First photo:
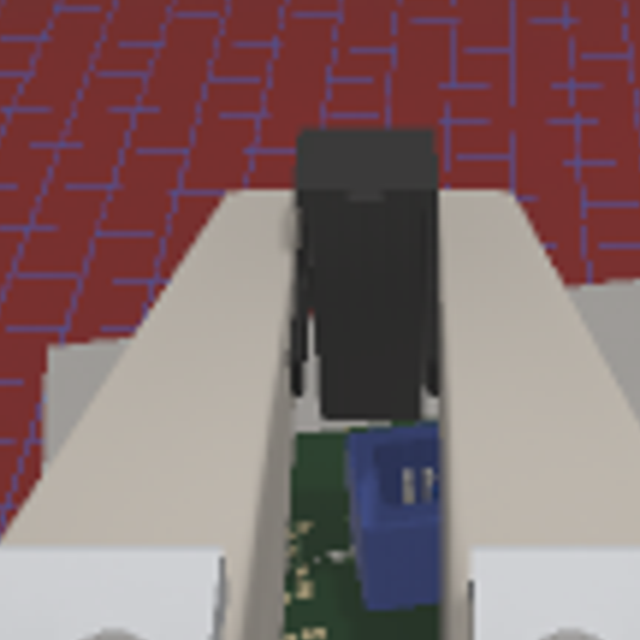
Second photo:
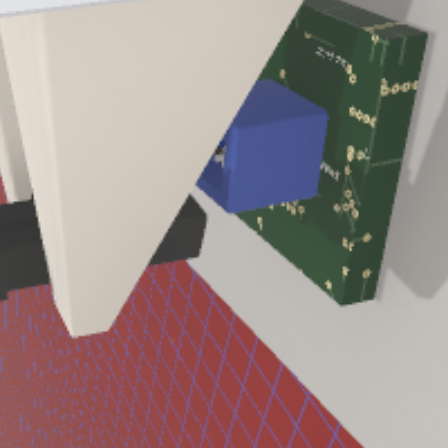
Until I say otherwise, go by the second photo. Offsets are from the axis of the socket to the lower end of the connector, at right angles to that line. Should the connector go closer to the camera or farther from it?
Farther
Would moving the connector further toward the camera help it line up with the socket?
No
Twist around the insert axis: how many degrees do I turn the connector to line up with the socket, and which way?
10°, counterclockwise
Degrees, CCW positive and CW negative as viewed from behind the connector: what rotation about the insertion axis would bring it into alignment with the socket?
10°
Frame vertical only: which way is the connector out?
Toward the bottom
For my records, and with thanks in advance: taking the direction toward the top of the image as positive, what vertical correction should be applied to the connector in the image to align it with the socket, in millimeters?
+7 mm
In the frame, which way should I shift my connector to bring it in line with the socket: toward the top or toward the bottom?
top
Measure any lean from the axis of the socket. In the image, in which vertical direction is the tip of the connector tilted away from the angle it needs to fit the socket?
Down
